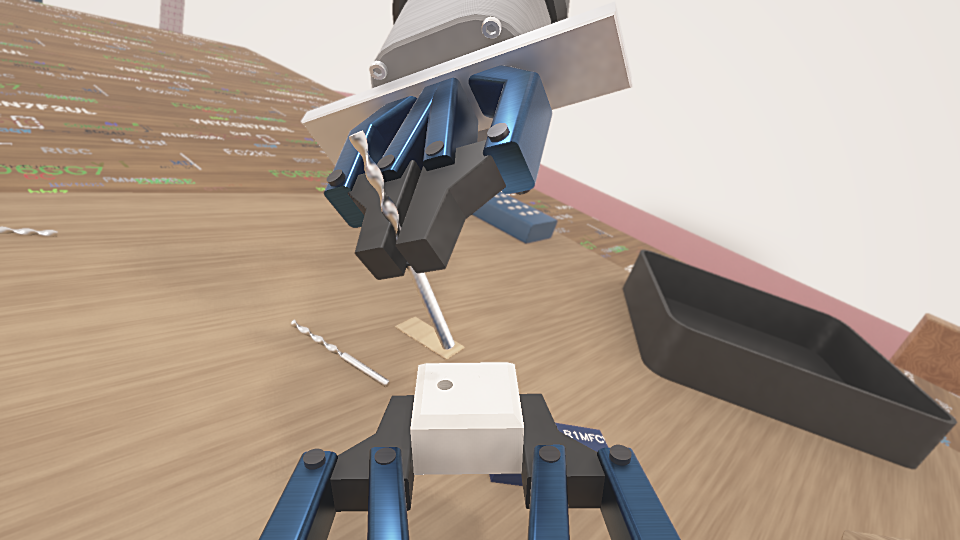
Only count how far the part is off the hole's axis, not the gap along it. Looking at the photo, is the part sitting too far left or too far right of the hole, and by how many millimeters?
Too far right, 1.2 mm

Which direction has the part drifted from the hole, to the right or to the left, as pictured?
It has drifted to the right.

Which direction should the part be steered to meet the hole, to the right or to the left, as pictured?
It should be steered to the left.

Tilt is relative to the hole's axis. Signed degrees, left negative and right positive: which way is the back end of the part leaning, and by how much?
-18.7°

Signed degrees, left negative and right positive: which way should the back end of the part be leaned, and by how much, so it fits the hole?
+18.7°

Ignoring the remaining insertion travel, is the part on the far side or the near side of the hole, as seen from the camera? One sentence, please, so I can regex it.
It is on the far side.

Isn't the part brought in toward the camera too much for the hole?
No
